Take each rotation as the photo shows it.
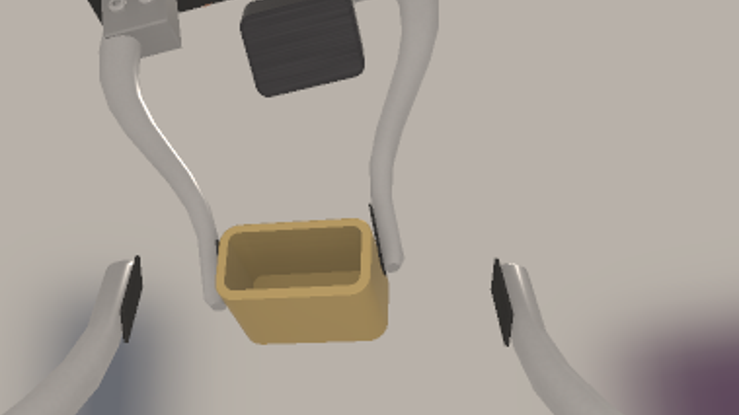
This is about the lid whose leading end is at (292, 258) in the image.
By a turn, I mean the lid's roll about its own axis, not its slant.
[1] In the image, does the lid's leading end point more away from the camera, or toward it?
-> toward
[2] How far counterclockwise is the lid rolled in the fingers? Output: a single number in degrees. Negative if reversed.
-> -11
